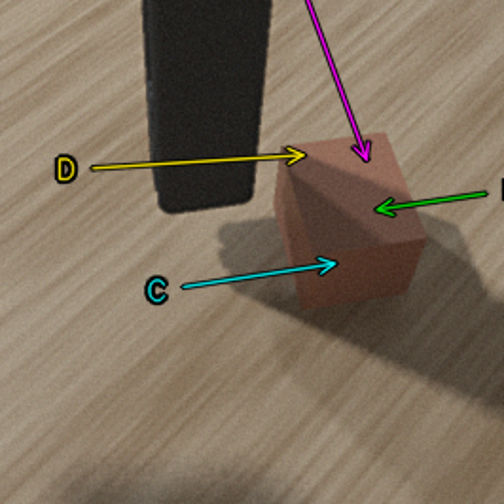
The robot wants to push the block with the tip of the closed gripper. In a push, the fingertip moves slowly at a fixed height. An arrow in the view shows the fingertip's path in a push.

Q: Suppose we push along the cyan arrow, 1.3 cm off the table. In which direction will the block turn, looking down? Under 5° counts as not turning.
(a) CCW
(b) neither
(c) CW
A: a
